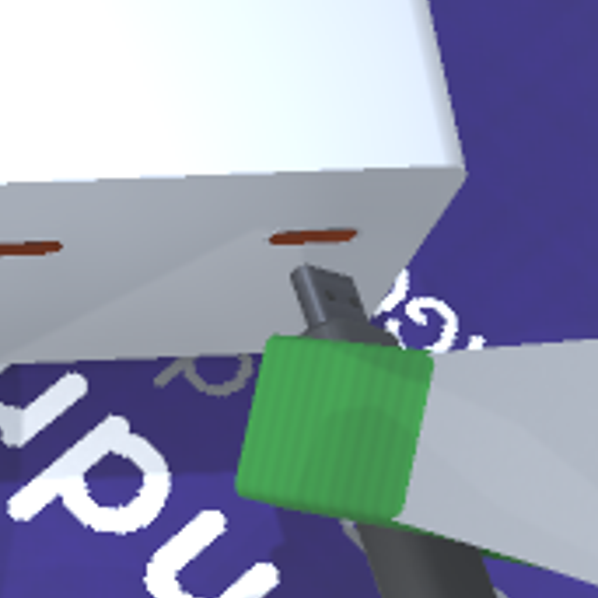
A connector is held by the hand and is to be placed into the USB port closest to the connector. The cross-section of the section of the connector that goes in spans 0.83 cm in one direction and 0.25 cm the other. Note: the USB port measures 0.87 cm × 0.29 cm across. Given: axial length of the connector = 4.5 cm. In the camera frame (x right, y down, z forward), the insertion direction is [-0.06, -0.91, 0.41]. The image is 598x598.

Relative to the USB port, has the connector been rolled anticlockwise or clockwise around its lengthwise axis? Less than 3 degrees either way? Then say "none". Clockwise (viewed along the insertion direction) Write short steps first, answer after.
Across its tip, its midline runs from (310, 282) to (330, 269)
Matched to the USB port, that would run from (317, 282) to (324, 269)
So it's rolled about 36° clockwise
Final answer: Clockwise
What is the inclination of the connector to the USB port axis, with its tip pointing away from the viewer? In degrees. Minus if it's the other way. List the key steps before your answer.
If it were straight, the connector would be seen about 65° from end-on
It's seen about 65° from end-on
Its rear end leans 65 - 65 = 0°
Final answer: 0
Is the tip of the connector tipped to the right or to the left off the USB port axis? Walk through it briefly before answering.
Tip at (320, 275)
30 mm back along its center line: (426, 561)
If it were straight, that would be at (376, 573)
The difference has a component of 50.8 px to the right
At about 11.63 px/mm, that's 50.8 / 11.63 = 4.4 mm
Its rear end leans asin(4.4 / 30) = 8° that way, so its tip points to the left
Final answer: Left
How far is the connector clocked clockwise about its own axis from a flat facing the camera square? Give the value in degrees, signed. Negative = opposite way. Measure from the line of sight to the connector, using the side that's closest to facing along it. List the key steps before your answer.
Across its tip, its midline runs from (310, 282) to (330, 269)
Square to the camera, that would run from (307, 280) to (333, 271)
So it's rolled about 30° anticlockwise
Final answer: -30
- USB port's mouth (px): (312, 236)
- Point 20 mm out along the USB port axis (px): (348, 428)
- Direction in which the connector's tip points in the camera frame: [-0.19, -0.87, 0.46]
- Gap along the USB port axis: 4.3 mm
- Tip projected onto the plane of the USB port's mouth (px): (313, 236)
